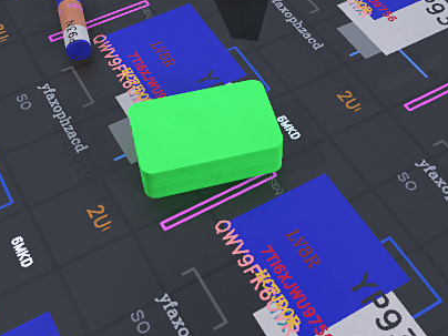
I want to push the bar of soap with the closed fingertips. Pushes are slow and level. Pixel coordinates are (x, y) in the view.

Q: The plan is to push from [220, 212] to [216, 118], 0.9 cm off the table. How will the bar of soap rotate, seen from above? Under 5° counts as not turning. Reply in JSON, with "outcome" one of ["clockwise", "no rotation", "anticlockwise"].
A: {"outcome": "anticlockwise"}
